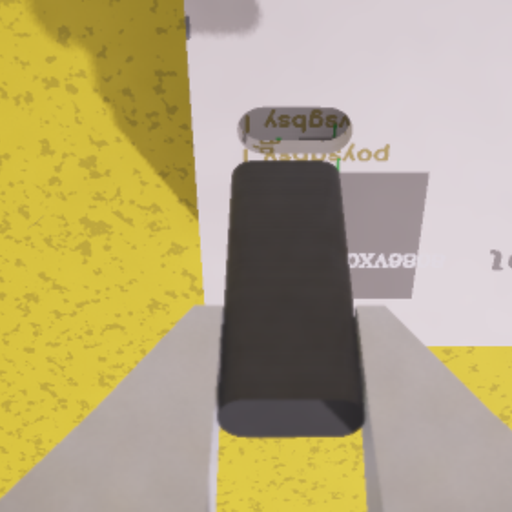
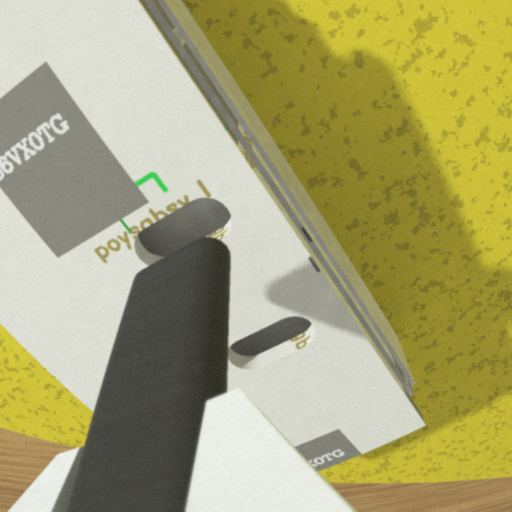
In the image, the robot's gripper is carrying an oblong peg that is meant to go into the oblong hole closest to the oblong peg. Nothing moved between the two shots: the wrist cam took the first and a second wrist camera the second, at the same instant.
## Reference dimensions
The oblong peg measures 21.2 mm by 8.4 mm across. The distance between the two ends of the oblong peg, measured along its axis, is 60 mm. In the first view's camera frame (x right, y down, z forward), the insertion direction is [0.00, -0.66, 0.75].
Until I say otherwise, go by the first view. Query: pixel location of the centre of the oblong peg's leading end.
(285, 178)

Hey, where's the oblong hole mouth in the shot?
(294, 131)

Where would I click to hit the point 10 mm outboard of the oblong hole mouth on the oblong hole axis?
(295, 157)

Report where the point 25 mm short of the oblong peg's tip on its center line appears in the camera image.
(287, 260)

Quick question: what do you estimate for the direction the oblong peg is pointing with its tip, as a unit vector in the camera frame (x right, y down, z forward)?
[0.00, -0.66, 0.75]

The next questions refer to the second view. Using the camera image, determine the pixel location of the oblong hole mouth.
(181, 234)

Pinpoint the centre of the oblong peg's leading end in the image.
(180, 271)

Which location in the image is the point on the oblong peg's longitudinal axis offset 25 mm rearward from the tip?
(164, 362)

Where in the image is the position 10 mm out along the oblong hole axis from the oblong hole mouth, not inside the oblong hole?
(177, 258)

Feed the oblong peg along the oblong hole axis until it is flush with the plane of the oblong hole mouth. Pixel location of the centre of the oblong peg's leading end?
(188, 228)

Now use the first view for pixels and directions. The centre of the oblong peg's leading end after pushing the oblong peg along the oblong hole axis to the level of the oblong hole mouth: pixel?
(284, 132)

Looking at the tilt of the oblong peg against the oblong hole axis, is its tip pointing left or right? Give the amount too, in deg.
0.2° left

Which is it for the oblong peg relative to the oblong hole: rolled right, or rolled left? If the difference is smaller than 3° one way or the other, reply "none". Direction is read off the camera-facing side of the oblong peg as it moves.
none

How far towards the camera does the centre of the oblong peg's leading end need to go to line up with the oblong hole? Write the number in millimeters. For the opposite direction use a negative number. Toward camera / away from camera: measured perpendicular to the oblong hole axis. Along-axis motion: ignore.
0.3

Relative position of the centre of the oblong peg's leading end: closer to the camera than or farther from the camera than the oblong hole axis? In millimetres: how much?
0.3 mm farther

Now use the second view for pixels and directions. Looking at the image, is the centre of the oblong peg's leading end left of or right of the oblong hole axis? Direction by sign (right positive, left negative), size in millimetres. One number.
1.2
